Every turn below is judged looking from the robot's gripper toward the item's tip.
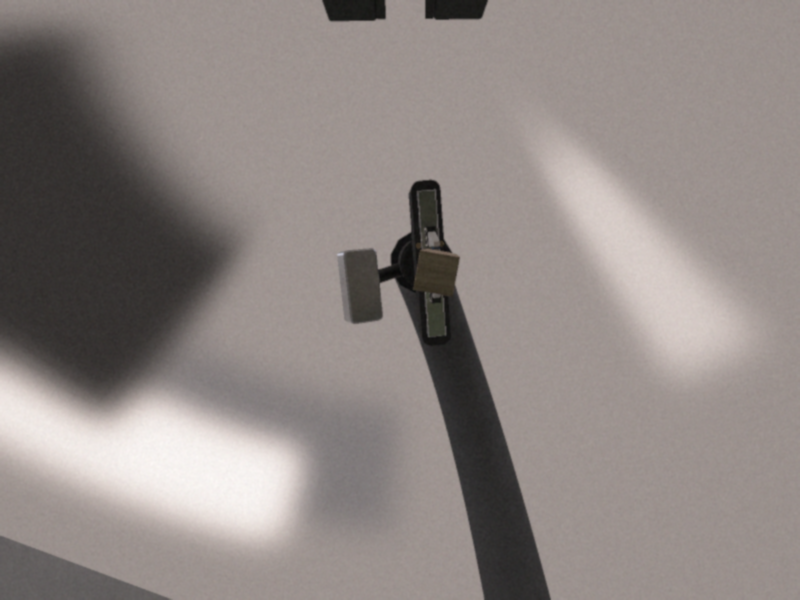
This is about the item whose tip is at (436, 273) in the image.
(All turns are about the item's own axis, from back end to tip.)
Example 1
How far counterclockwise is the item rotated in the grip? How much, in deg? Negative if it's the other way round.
14

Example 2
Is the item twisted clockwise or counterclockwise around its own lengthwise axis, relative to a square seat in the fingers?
Counterclockwise
